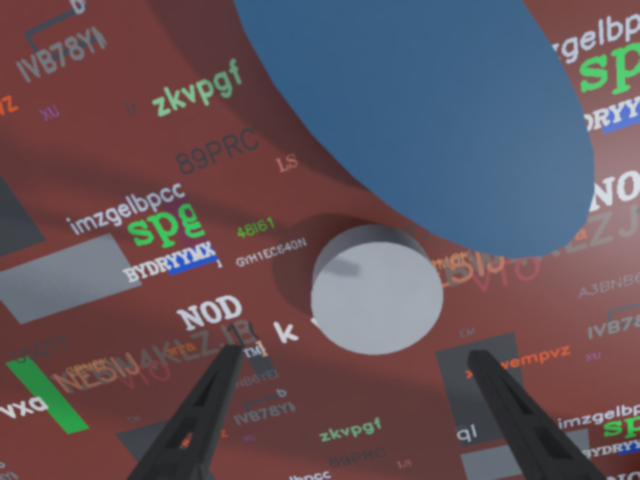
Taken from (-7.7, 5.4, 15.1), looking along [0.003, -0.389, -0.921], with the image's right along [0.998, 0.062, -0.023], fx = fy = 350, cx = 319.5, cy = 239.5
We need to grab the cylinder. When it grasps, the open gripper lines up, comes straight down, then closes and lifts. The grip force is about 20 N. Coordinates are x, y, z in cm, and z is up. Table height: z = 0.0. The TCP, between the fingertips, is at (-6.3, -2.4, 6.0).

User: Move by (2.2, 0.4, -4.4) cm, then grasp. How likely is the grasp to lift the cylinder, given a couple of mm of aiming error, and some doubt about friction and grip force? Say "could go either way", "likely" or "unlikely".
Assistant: could go either way
